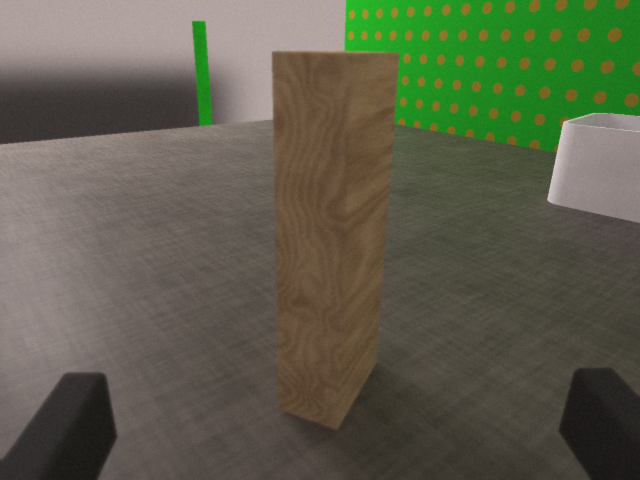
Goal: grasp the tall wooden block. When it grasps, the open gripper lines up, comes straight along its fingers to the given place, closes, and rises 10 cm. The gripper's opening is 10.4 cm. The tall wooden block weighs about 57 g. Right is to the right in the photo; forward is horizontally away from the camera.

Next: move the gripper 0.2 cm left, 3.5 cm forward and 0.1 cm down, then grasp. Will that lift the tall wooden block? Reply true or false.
false
